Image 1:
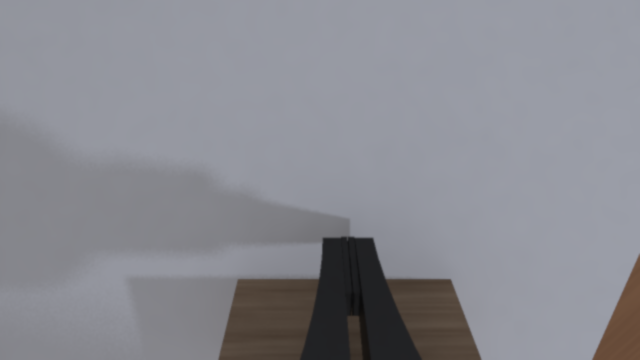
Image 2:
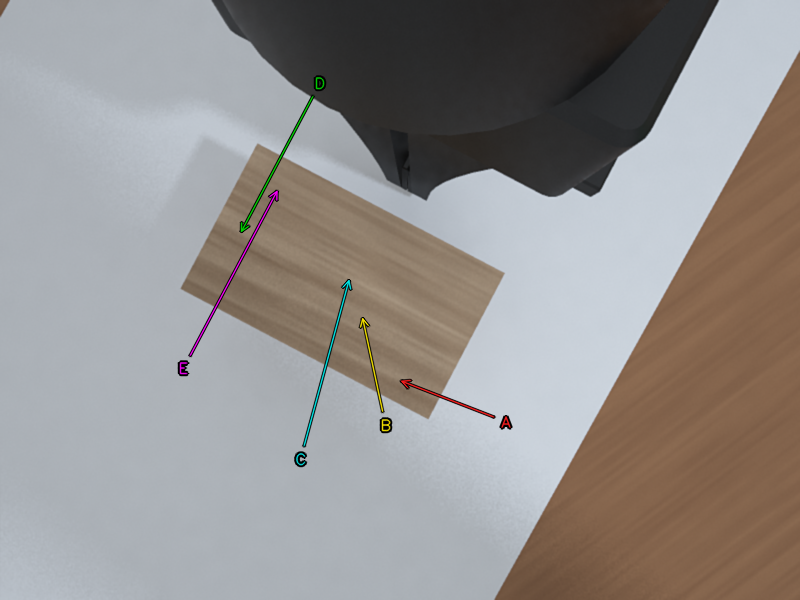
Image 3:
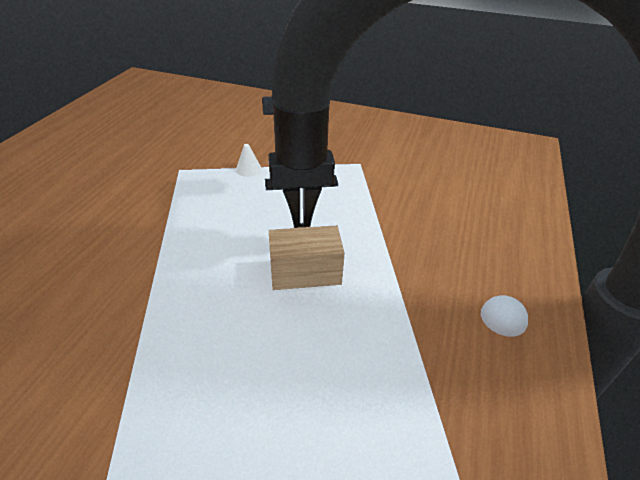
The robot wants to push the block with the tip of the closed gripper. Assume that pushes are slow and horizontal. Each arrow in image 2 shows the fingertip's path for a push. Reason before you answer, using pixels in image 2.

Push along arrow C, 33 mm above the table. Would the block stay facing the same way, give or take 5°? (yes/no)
Center of mass: (351, 284)
Path: (304, 445) to (348, 280)
Looking along the push, its line passes 1 mm left of the center of mass.
That leaves almost no lever to turn it.
Answer: yes
